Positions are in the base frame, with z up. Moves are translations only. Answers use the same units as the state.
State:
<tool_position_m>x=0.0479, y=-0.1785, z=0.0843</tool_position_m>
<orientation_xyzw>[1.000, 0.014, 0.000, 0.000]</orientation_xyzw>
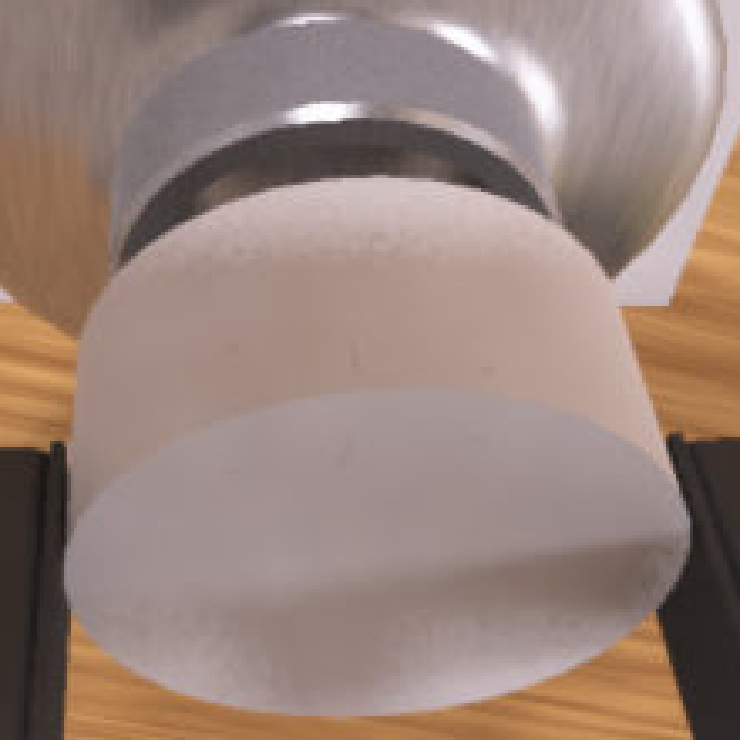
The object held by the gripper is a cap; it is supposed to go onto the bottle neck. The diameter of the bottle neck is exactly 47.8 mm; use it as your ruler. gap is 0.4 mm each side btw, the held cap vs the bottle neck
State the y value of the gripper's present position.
-0.1785
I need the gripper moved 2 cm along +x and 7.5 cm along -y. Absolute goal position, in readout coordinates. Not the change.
x=0.0679, y=-0.2535, z=0.0843
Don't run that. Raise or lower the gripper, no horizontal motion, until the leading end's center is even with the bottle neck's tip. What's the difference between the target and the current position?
x=0.0000, y=0.0000, z=-0.0113
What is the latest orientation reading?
[1.000, 0.014, 0.000, 0.000]
